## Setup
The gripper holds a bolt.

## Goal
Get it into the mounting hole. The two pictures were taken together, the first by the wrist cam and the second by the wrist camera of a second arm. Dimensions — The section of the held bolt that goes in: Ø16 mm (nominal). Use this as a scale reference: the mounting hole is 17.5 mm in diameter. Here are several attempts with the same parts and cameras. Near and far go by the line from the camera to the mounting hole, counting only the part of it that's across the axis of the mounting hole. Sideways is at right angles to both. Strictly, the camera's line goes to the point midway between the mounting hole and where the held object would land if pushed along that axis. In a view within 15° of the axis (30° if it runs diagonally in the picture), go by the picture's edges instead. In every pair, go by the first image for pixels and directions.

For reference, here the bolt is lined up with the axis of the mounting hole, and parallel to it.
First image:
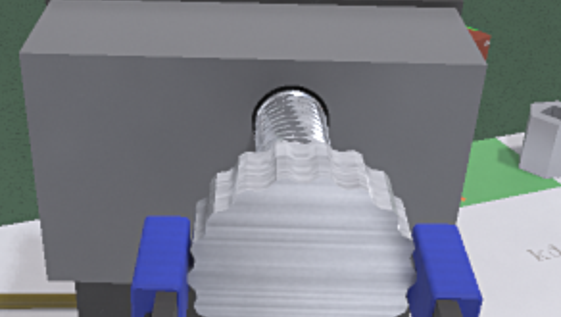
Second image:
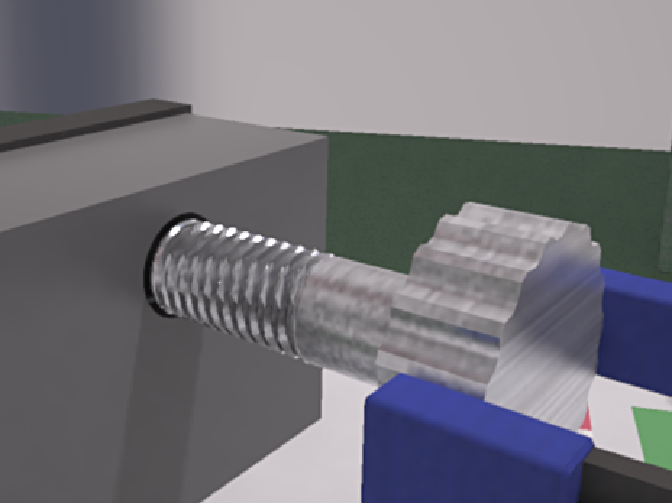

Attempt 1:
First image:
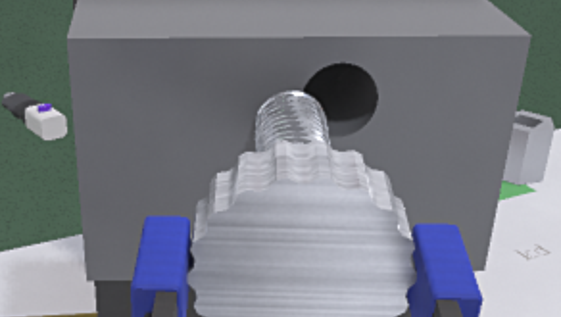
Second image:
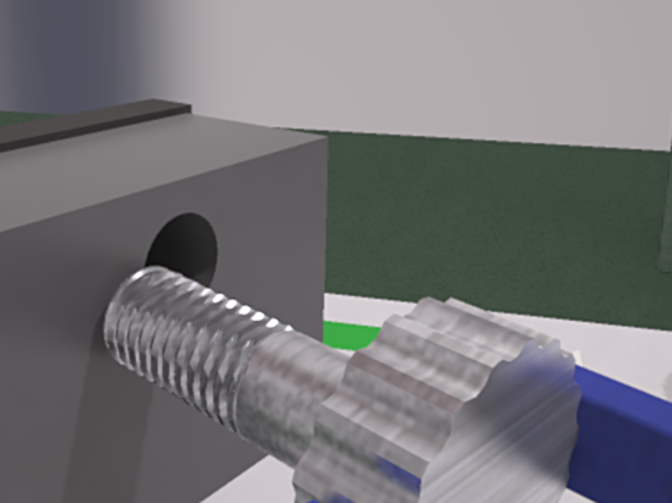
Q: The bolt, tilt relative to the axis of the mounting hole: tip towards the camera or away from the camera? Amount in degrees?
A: 1° towards

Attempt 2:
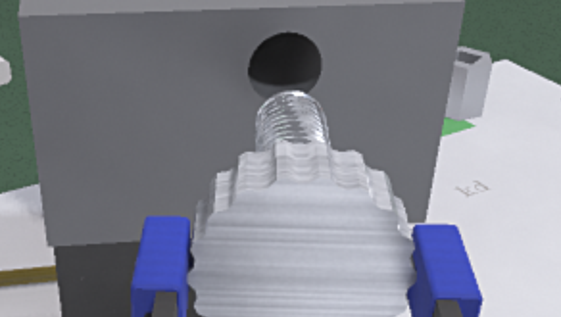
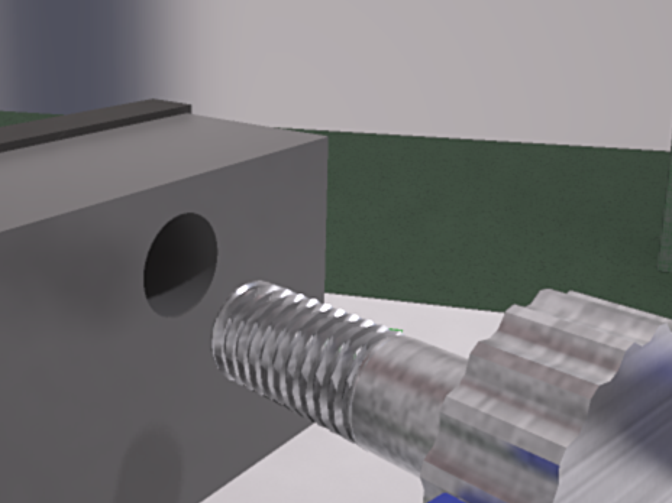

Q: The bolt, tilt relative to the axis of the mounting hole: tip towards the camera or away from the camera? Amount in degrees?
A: 5° away

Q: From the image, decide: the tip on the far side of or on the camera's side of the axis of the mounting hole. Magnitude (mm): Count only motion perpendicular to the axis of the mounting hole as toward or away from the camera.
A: 5.1 mm to the far side

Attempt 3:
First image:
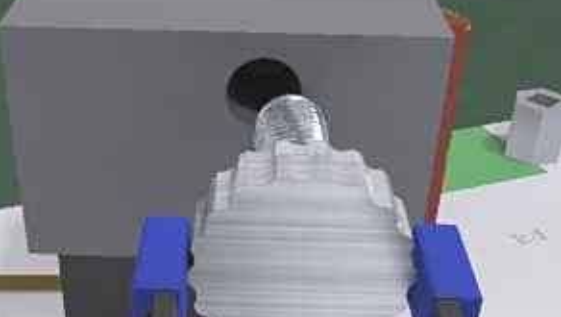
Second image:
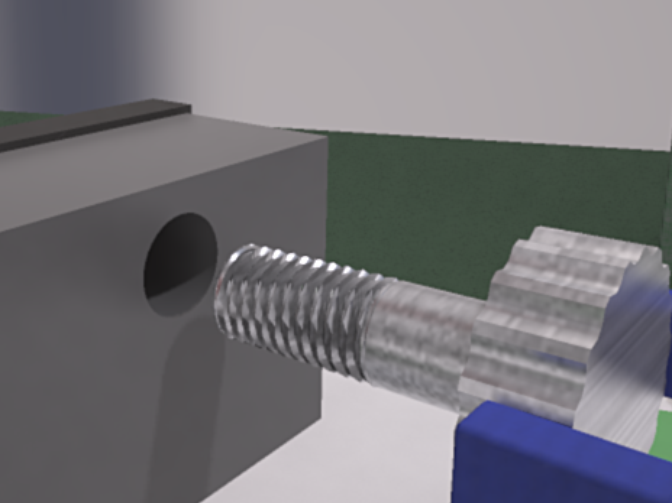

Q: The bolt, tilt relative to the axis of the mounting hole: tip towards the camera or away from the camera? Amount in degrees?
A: 1° away

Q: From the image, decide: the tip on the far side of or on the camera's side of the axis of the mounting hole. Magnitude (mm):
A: 4.8 mm to the far side
